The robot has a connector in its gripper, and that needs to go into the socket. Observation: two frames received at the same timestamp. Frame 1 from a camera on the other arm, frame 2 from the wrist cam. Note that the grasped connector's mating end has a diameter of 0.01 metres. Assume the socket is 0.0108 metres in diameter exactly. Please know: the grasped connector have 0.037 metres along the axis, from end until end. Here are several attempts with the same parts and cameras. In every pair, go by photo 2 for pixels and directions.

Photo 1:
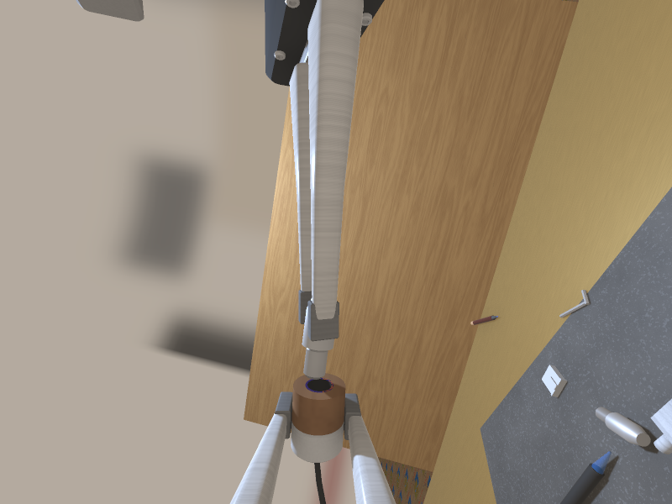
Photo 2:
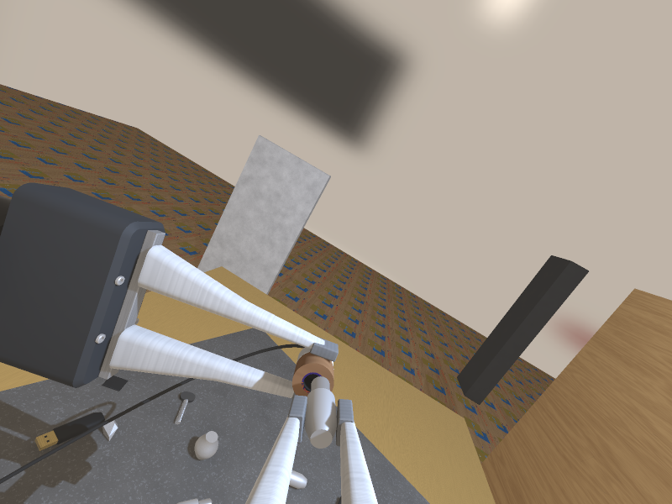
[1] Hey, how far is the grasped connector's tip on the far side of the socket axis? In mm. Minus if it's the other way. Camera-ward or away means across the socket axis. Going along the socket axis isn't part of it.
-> -2
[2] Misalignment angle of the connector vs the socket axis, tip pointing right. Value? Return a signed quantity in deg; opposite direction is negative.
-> -3
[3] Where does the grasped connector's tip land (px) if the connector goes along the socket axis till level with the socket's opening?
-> [320, 380]
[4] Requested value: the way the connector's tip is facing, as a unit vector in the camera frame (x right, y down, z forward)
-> [-0.06, -0.19, 0.98]

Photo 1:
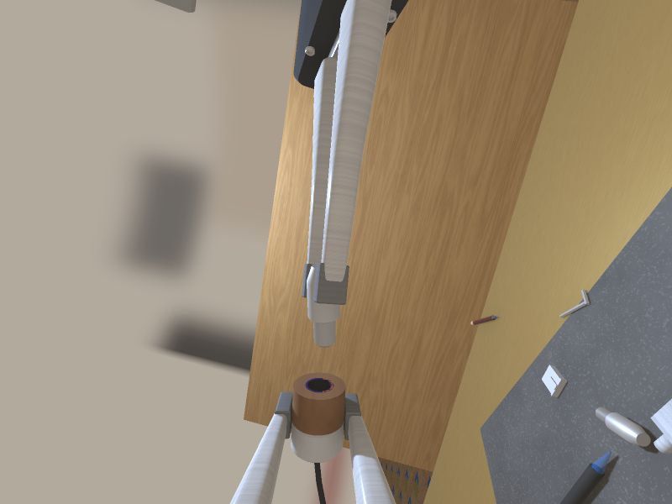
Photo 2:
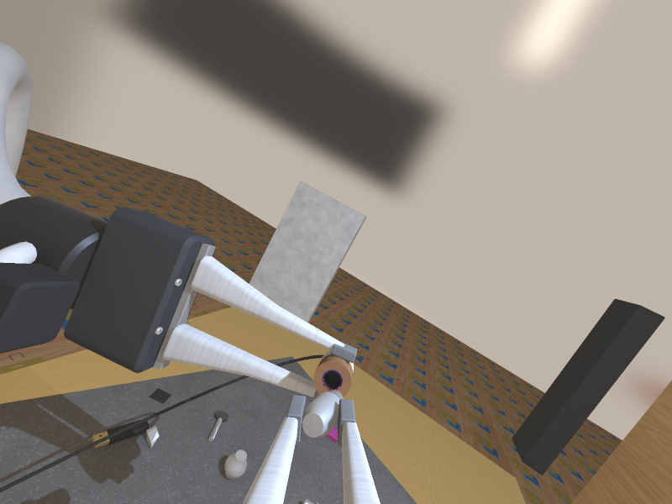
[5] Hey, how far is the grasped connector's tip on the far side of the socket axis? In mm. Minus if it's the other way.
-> 2
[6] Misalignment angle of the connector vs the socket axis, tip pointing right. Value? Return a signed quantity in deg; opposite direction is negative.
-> 10
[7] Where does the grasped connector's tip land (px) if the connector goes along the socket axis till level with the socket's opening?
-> [338, 386]
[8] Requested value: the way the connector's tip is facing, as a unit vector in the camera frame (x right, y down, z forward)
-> [0.26, 0.19, 0.95]

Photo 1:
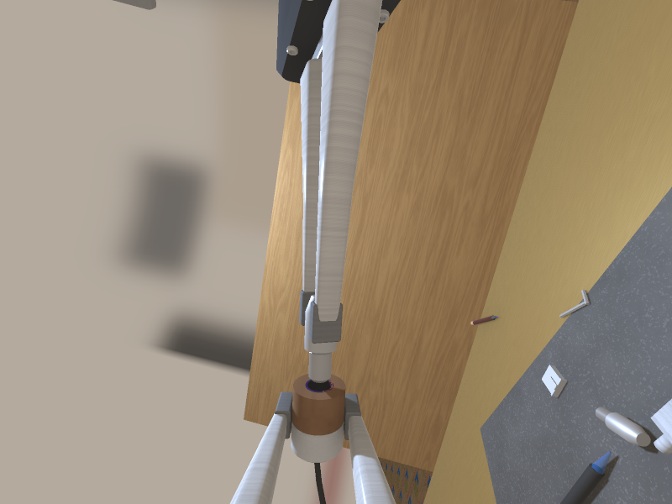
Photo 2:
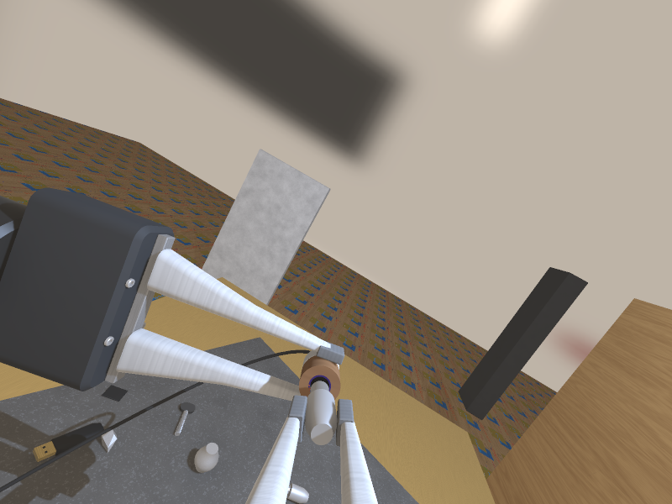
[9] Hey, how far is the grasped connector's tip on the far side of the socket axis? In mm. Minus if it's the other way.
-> 0
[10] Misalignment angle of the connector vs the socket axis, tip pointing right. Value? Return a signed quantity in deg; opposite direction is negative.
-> -3
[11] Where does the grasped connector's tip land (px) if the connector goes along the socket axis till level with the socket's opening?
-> [319, 386]
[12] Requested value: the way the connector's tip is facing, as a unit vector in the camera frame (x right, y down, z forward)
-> [-0.08, -0.05, 1.00]

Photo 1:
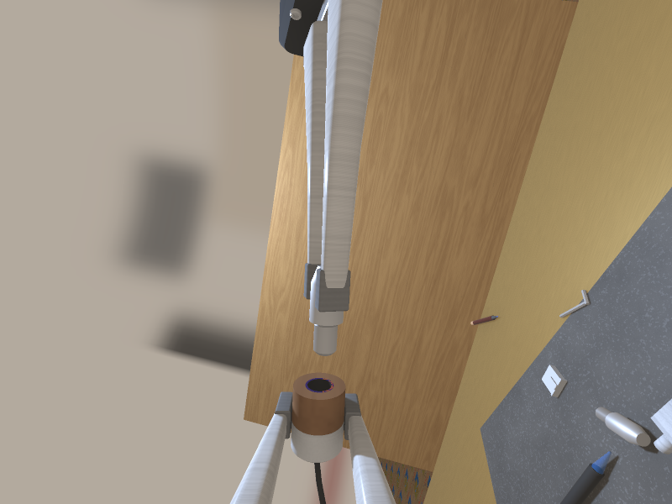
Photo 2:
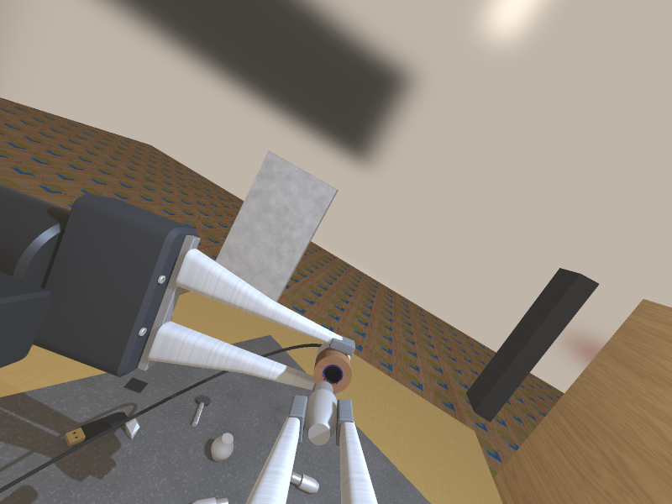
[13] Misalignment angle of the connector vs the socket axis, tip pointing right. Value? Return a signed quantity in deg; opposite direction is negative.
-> 1
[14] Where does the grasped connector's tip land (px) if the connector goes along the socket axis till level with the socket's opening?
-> [325, 374]
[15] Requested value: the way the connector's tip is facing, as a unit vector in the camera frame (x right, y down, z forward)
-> [0.02, -0.04, 1.00]

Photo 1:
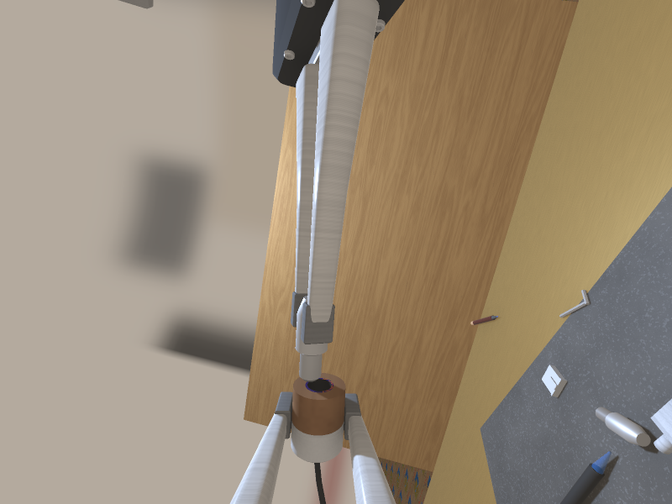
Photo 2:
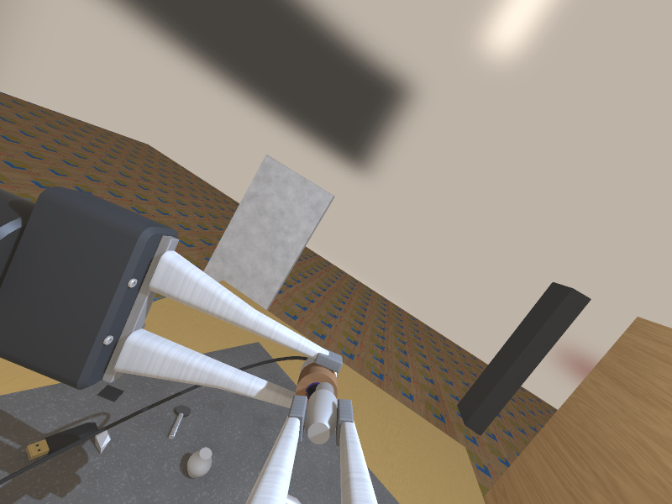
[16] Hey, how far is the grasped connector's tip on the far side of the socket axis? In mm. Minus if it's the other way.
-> -3
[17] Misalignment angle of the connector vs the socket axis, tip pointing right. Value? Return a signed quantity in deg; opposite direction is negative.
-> 3
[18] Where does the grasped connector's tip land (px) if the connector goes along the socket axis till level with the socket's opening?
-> [325, 388]
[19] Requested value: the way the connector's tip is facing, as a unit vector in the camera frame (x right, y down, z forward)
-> [0.03, -0.01, 1.00]

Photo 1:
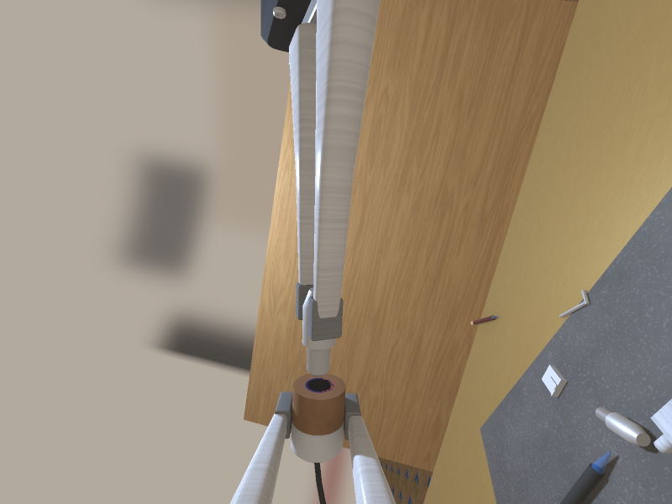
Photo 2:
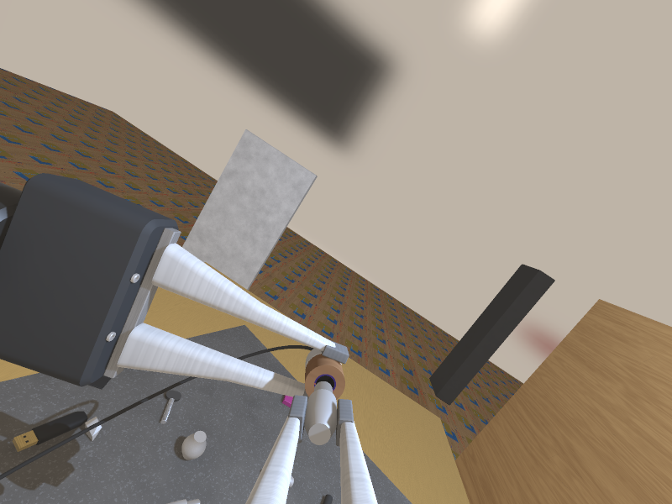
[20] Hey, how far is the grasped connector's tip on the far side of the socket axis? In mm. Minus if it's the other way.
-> -2
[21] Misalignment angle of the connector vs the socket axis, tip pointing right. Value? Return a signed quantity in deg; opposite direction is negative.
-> 5
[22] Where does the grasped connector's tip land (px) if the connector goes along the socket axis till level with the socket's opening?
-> [322, 382]
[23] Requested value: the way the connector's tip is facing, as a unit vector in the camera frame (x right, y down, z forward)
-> [0.00, -0.04, 1.00]
